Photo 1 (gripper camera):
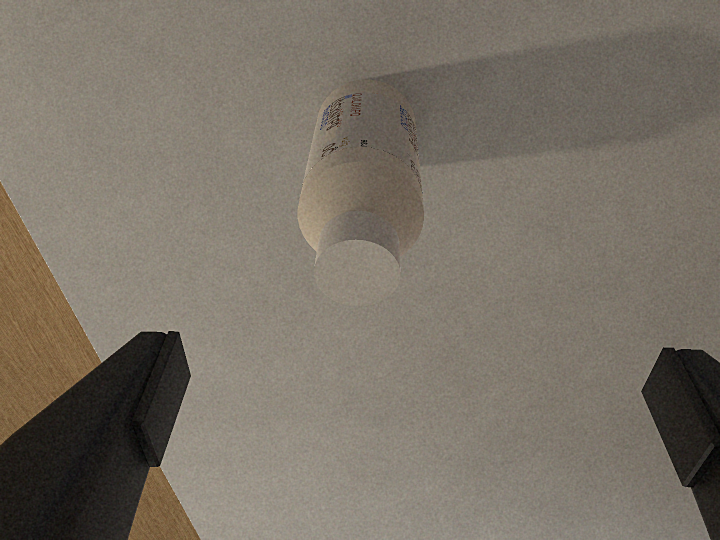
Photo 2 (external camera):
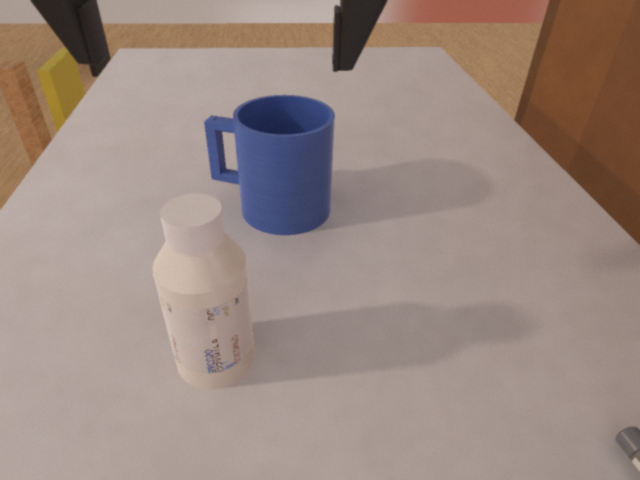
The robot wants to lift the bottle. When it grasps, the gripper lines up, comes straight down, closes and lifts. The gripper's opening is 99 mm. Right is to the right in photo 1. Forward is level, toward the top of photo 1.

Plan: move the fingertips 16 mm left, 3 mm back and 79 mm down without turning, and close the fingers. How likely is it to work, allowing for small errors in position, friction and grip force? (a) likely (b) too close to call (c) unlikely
c

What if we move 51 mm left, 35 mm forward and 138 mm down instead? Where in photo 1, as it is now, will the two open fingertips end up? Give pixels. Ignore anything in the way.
(132, 4) and (402, 10)

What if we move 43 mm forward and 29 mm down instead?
(184, 108) and (666, 119)

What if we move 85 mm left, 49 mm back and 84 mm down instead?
(51, 273) and (305, 281)

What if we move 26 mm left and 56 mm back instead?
(132, 488) and (489, 502)

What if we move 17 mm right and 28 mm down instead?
(280, 273) and (678, 285)
